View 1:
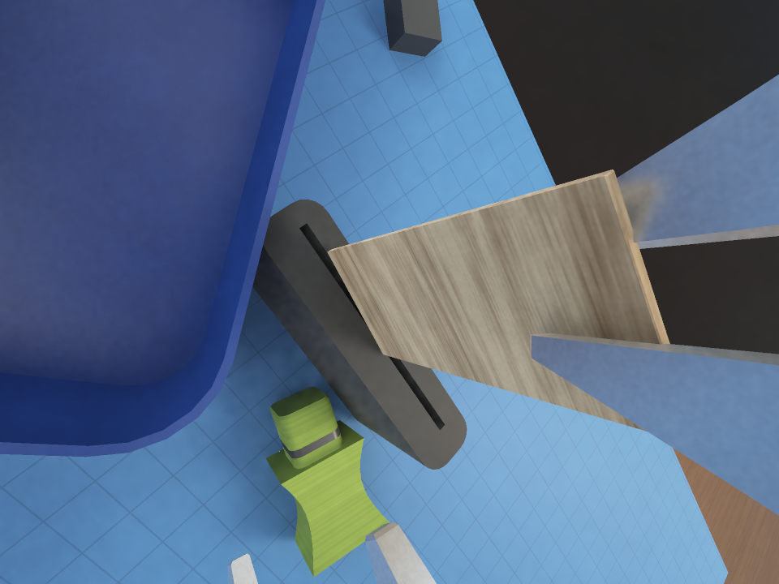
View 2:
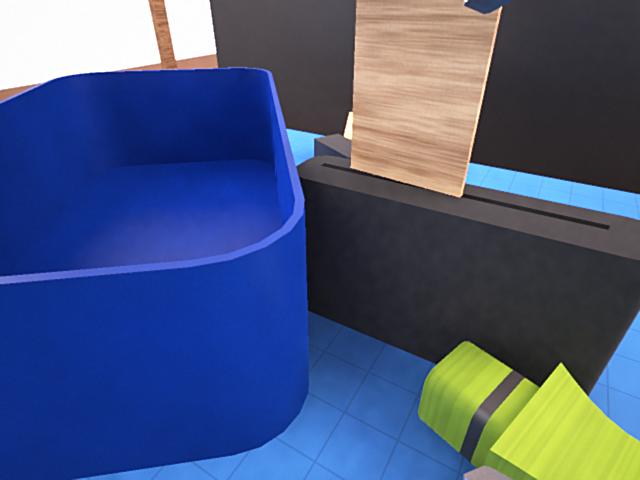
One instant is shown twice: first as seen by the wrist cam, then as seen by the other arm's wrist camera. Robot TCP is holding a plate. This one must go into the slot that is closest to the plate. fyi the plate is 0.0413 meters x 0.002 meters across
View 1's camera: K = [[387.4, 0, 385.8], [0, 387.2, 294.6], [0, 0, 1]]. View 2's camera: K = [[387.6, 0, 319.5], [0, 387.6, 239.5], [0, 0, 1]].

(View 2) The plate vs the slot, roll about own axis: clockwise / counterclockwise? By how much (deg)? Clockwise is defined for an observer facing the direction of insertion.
Clockwise, 6°
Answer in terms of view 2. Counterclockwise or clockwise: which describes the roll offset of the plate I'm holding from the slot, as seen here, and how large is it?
Clockwise, 6°.
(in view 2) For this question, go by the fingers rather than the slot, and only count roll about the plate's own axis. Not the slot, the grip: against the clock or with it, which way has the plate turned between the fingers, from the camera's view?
against
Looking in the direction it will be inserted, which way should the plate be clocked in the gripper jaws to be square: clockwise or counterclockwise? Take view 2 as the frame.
Clockwise
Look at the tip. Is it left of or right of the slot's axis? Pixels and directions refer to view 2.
Right
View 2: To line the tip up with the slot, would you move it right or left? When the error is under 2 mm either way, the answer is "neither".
Left
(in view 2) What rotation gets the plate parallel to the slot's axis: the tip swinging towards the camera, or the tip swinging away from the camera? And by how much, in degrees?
0°
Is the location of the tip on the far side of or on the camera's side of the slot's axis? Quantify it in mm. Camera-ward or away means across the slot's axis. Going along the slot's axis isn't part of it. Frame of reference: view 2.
Camera's side, 3.4 mm
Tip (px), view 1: (358, 303)
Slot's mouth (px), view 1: (339, 279)
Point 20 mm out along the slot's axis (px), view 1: (366, 276)
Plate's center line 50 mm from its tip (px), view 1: (447, 308)
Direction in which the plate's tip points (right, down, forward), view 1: [-0.48, 0.00, 0.88]
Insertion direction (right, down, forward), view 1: [-0.49, 0.00, 0.87]
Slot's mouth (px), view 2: (373, 175)
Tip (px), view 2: (402, 181)
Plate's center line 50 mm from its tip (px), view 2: (421, 14)
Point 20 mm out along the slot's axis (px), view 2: (377, 119)
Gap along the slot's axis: 0.2 mm
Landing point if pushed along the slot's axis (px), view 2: (402, 181)
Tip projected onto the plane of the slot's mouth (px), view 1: (358, 303)
